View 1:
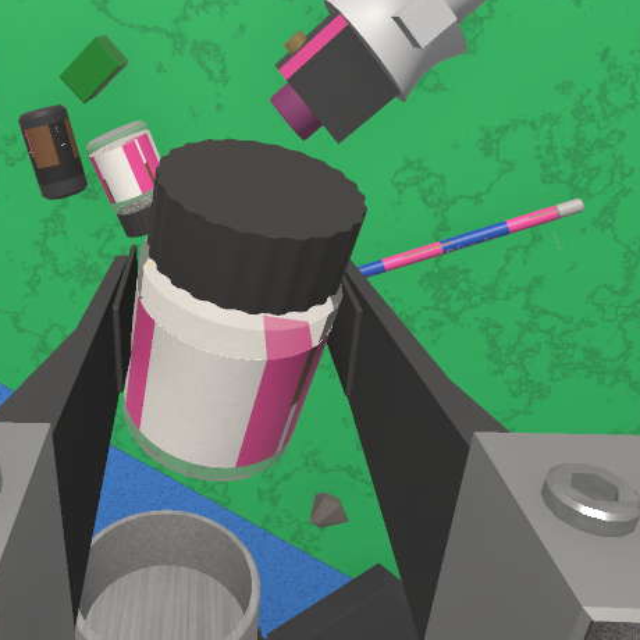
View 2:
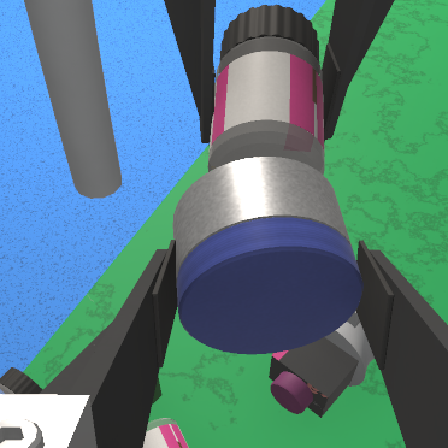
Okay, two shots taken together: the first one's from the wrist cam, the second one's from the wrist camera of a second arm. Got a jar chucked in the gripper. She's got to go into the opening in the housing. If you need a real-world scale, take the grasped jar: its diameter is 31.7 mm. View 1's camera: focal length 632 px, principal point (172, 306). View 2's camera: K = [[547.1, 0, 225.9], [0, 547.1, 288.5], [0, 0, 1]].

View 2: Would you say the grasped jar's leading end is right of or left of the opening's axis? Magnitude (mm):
4.5 mm right
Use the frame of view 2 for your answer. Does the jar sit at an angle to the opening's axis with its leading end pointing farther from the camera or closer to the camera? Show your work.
Leading end at (265, 176)
30 mm back along its center line: (268, 93)
If it were straight, that would be at (251, 109)
The difference has a component of 13.4 px closer to the camera
At about 2.84 px/mm, that's 13.4 / 2.84 = 4.7 mm
Its rear end leans asin(4.7 / 30) = 9° that way, so its leading end points farther from the camera
Answer: farther
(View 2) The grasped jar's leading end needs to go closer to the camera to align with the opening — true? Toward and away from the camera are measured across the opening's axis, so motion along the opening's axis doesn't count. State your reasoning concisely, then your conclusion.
View 2: leading end at (265, 176), opening at (255, 219)
View 1: leading end at (206, 417), opening at (163, 577)
Let g be the gap along the axis, d the offset away from view 2's camera, and s the offset to the right in view 2
s ≈ 4.5 mm
In view 2 it looks 10.9 mm out along the axis: 0.74 g - 0.68 d + 0.02 s = 10.9
In view 1 it looks 27.4 mm out along the axis: 0.66 g + 0.72 d - 0.24 s = 27.4
Solving: g = 27.7 mm, d = 14.2 mm
Answer: yes
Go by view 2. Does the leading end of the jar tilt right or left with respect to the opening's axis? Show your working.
Leading end at (265, 176)
30 mm back along its center line: (268, 93)
If it were straight, that would be at (251, 109)
The difference has a component of 19.2 px right
At about 3.37 px/mm, that's 19.2 / 3.37 = 5.7 mm
Its rear end leans asin(5.7 / 30) = 11° that way, so its leading end points left
Answer: left
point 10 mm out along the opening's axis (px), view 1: (162, 538)
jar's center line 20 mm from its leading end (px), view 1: (225, 337)
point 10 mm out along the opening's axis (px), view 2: (249, 188)
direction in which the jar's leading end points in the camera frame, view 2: [-0.06, 0.90, -0.42]
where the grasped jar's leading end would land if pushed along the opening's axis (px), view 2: (282, 255)
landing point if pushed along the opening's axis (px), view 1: (204, 528)
